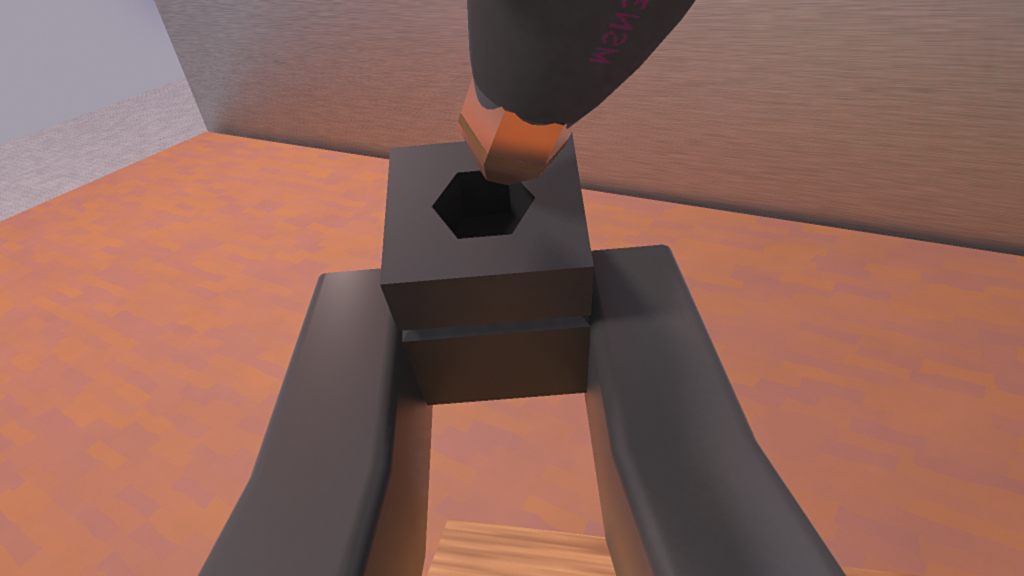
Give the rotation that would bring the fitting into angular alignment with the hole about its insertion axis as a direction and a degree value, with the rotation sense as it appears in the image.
anticlockwise 3 deg
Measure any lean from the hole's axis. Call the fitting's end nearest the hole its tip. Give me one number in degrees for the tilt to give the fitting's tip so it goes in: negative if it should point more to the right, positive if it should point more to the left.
-21°
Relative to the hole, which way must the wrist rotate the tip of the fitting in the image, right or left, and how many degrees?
Right, 21 degrees
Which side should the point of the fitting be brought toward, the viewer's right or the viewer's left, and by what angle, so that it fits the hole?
The viewer's right, 21°
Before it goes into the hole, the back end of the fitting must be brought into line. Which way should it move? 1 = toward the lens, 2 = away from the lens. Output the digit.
2
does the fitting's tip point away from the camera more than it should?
yes
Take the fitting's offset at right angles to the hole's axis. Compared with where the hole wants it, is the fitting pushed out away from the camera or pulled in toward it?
Pushed out
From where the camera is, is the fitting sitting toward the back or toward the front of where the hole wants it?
back
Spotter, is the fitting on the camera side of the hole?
No
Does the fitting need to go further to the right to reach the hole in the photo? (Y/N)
N
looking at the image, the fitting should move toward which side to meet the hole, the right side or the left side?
the left side
